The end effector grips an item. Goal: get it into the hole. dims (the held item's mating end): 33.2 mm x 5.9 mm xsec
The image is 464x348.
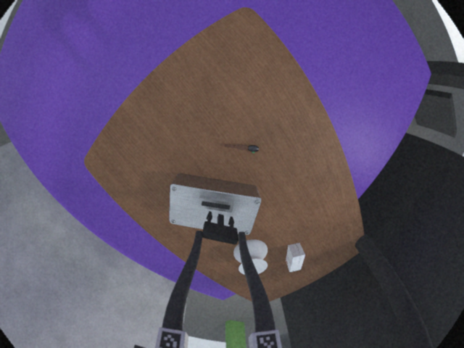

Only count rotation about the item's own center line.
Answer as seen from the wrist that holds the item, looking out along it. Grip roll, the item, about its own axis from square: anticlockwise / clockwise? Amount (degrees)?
clockwise, 15 degrees

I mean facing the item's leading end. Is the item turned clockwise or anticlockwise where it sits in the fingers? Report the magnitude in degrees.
anticlockwise, 15 degrees
